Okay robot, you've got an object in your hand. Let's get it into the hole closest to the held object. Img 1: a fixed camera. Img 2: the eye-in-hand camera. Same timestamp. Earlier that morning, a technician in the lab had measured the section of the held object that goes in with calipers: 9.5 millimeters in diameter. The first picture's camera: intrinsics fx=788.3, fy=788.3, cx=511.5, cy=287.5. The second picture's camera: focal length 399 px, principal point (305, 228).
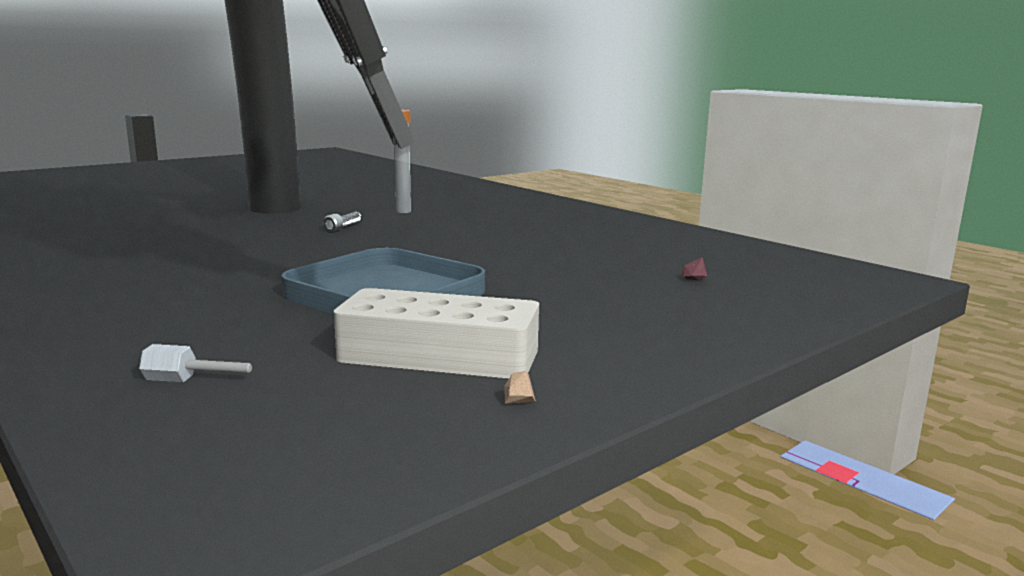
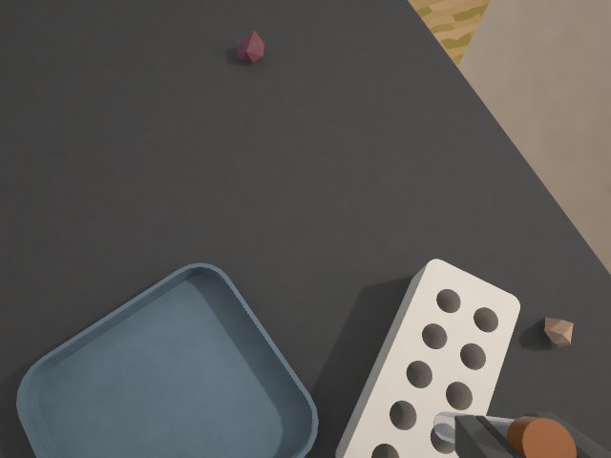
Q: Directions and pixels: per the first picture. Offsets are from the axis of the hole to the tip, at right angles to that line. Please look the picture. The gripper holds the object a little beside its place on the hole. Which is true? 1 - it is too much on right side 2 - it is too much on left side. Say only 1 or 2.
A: 2
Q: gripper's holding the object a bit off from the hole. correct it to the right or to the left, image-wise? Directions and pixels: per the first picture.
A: to the right
